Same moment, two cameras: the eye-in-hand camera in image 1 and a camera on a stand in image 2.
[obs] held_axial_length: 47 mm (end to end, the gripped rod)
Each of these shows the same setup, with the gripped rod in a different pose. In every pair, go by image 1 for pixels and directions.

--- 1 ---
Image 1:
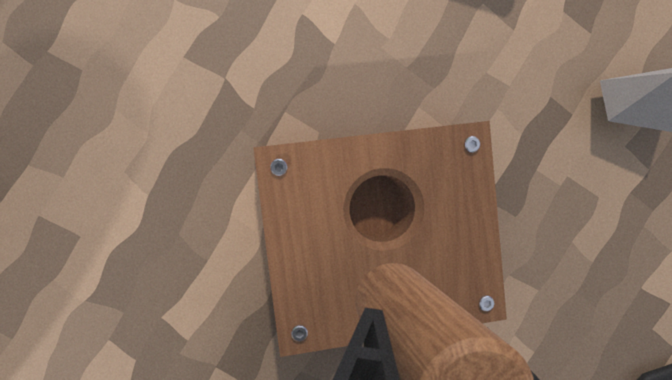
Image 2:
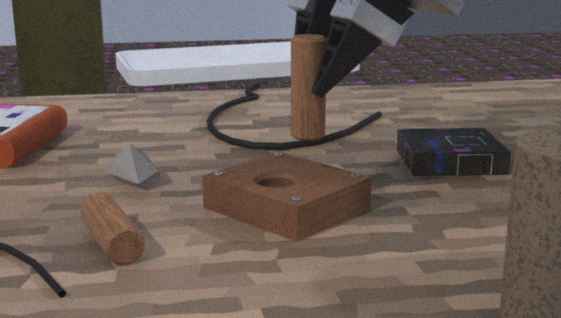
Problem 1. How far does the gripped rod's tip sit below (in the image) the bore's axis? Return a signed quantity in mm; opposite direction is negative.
+17.6

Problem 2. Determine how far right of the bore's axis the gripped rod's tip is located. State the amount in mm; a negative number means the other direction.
-2.7
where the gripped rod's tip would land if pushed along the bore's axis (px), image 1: (373, 278)

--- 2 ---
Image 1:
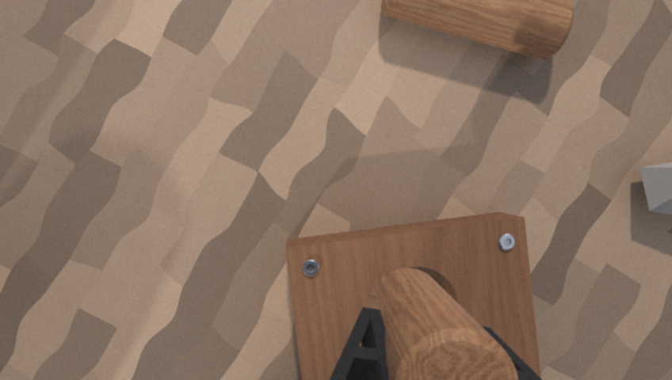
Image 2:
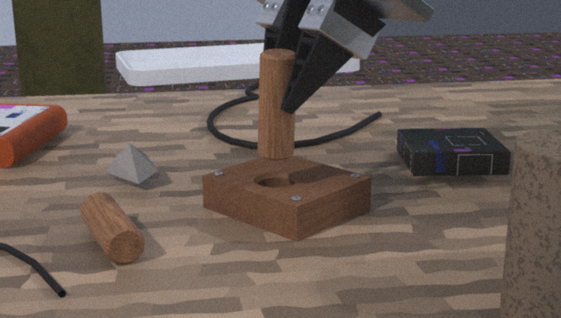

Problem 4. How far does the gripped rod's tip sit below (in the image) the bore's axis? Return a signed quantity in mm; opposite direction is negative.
-5.1

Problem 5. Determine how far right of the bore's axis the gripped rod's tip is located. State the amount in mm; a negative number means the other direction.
-5.9
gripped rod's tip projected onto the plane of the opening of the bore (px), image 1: (393, 288)

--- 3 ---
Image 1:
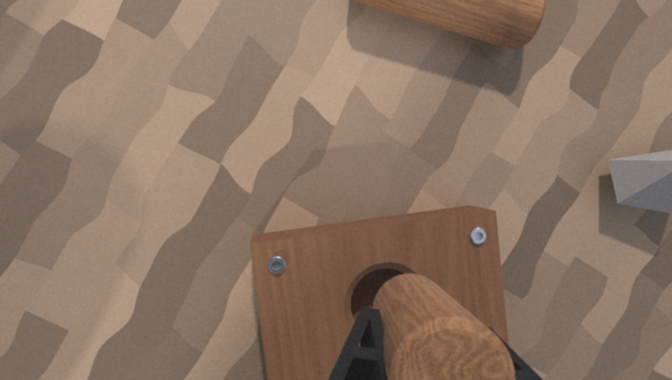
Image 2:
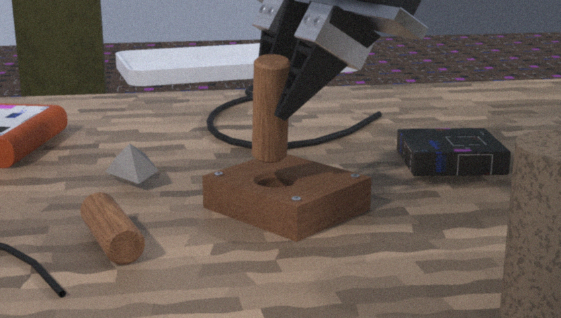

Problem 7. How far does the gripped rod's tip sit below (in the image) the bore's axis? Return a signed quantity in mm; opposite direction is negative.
-2.1

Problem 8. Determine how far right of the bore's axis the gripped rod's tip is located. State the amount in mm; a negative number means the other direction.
+2.2
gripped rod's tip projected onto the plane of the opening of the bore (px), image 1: (395, 296)

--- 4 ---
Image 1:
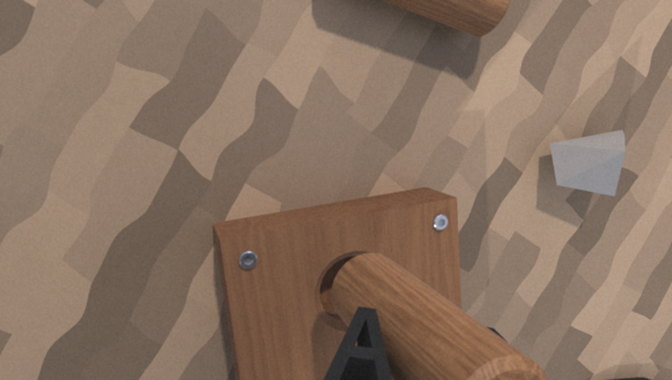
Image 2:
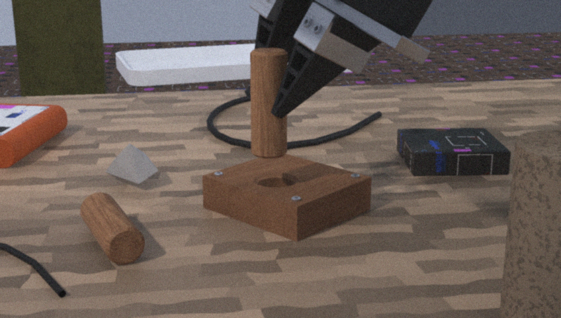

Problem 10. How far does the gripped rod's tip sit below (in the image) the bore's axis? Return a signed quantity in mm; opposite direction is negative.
-7.1

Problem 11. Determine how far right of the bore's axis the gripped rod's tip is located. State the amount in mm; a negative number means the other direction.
-3.5
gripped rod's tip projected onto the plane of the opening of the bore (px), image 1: (341, 266)

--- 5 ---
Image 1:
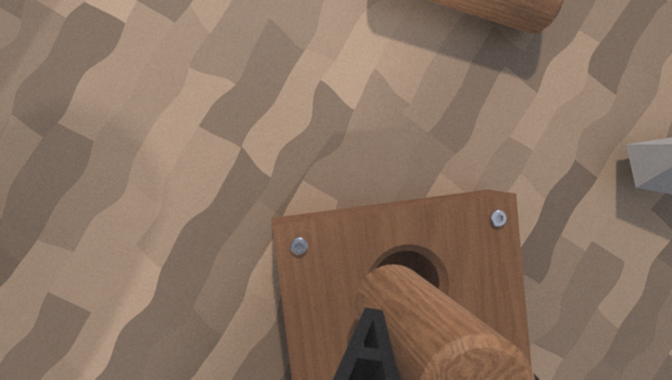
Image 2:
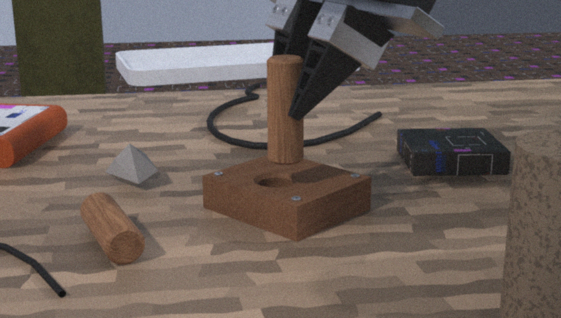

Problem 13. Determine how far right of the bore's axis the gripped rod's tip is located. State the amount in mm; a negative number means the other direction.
-7.2
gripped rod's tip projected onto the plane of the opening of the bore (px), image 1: (378, 287)

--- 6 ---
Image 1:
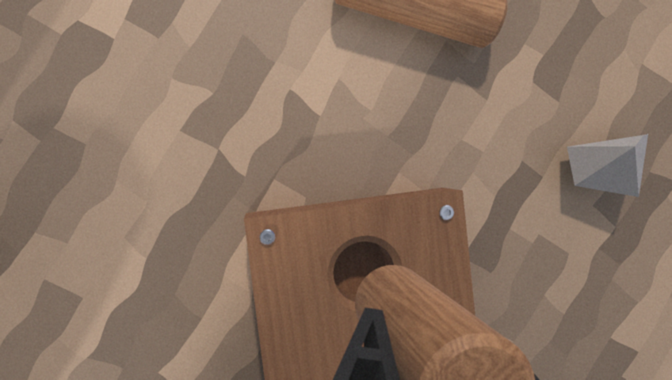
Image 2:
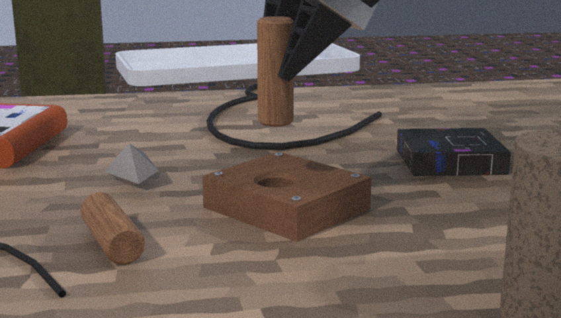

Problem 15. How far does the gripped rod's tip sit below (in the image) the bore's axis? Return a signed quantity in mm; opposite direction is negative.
0.0

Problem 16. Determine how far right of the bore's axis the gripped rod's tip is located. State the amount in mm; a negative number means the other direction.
0.0
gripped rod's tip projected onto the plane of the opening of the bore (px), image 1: (365, 273)
